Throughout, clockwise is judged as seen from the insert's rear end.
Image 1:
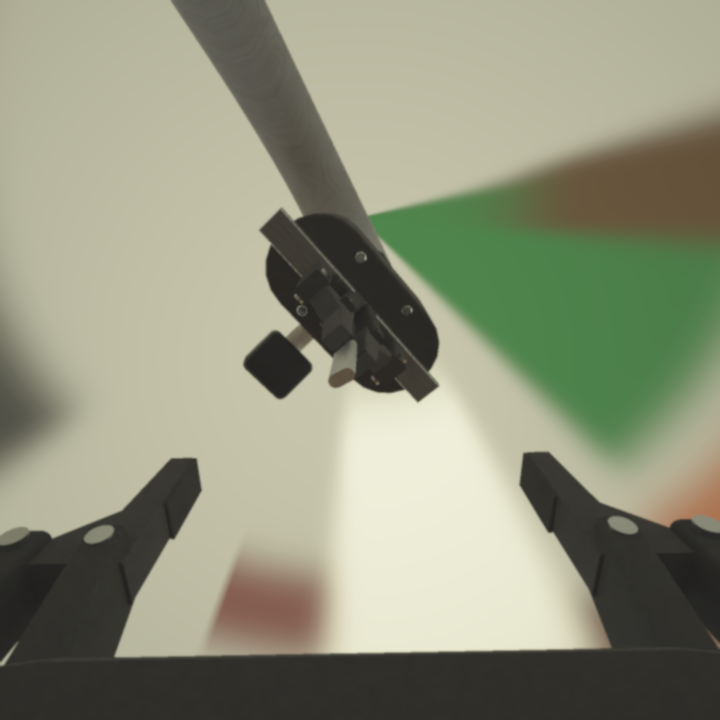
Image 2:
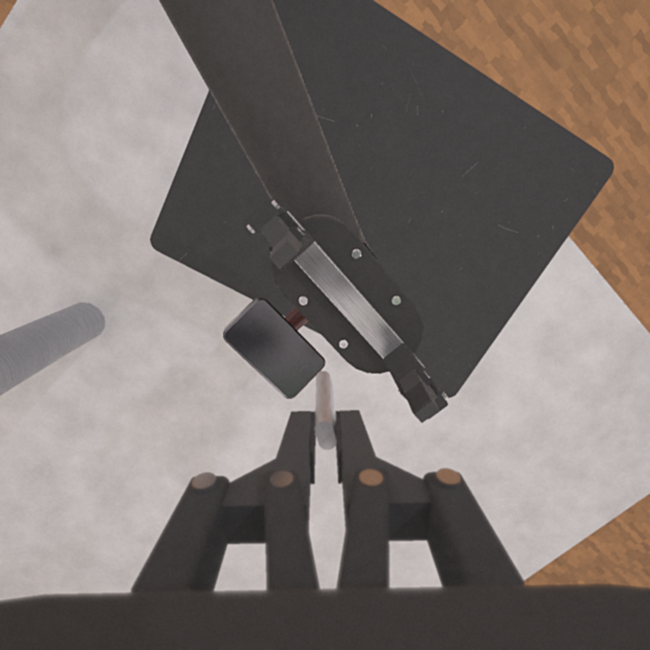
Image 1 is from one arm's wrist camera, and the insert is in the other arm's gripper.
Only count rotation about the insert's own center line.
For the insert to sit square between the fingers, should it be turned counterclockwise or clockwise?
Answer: Clockwise
